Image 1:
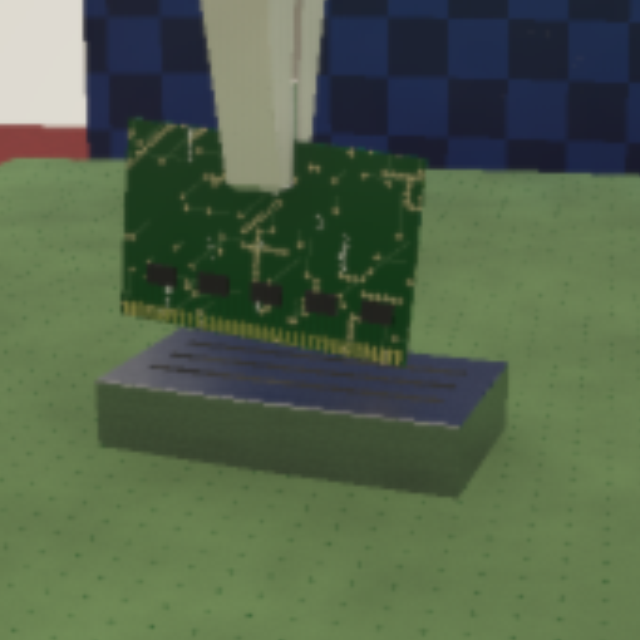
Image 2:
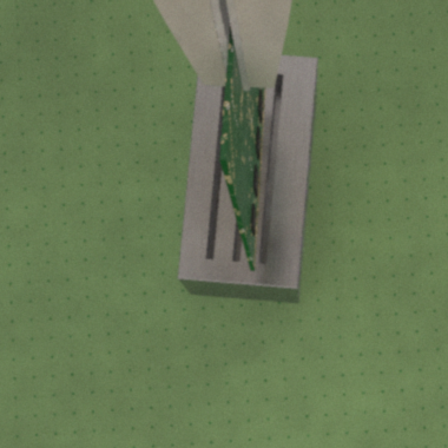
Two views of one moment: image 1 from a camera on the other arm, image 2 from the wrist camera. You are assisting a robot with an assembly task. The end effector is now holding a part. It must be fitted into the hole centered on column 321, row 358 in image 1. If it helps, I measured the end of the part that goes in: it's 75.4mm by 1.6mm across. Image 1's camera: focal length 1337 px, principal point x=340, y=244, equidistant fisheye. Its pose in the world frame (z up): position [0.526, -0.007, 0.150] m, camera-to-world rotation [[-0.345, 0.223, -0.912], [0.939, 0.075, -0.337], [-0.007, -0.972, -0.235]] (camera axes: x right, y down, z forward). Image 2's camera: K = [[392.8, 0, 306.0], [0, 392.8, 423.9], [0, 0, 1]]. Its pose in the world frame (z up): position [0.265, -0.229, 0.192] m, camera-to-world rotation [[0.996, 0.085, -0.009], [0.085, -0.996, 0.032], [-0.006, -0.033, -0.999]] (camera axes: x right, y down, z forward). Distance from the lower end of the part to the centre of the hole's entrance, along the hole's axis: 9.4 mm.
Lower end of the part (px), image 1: x=258, y=339
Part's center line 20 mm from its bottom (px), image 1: x=263, y=262
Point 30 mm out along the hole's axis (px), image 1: x=320, y=245
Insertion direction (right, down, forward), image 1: [0.01, 0.97, 0.24]
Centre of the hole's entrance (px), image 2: x=218, y=163
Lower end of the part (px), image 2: x=258, y=175
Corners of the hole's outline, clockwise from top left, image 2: x=223, y=70, x=231, y=70, x=213, y=259, x=205, y=258
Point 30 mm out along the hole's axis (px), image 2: x=197, y=98
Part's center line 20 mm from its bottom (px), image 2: x=251, y=128
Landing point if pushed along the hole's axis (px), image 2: x=261, y=191
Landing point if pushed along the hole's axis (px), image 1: x=259, y=375

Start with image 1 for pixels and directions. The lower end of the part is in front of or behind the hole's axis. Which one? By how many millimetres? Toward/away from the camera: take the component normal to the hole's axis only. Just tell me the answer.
In front, 12.9 mm

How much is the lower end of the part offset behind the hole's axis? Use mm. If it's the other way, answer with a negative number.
-12.9

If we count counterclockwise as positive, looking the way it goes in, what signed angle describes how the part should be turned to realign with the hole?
-3°

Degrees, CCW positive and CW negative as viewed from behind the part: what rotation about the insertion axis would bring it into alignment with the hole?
-3°

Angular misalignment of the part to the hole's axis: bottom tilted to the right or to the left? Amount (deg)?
Left, 5 degrees

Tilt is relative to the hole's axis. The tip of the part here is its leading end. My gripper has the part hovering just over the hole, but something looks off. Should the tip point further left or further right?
Further right.

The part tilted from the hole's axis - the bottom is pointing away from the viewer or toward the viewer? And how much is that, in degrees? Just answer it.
Away, 2 degrees
